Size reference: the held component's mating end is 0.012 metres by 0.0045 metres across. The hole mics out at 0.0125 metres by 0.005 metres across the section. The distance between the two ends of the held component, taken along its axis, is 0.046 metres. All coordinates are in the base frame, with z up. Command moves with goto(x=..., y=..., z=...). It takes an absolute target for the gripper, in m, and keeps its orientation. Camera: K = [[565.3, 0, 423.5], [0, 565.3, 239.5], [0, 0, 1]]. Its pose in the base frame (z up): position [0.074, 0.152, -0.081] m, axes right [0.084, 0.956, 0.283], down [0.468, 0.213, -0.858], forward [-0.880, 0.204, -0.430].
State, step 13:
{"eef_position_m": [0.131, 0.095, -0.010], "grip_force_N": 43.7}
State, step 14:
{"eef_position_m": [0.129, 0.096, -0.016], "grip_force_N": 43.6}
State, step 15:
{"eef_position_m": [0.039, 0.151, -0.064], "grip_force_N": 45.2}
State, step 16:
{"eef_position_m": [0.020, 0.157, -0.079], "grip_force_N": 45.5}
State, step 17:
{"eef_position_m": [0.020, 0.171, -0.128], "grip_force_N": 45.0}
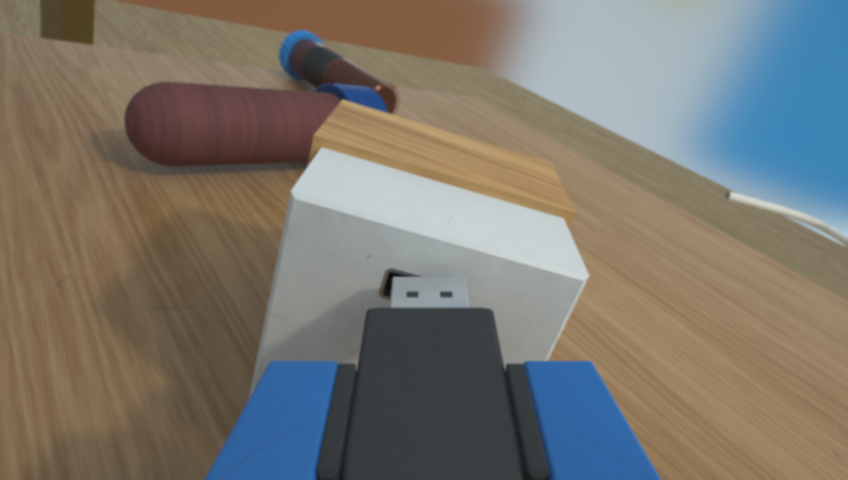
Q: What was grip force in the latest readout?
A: 45.0 N

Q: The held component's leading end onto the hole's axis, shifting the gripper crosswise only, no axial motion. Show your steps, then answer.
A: Now at [0.020, 0.171, -0.128]
Move by [0.000, -0.001, -0.003]
x: 0.020 + 0.000 = 0.020
y: 0.171 - 0.001 = 0.170
z: -0.128 - 0.003 = -0.131
=> goto(x=0.020, y=0.170, z=-0.131)

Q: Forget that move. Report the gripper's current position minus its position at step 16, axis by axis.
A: [0.000, 0.014, -0.049]
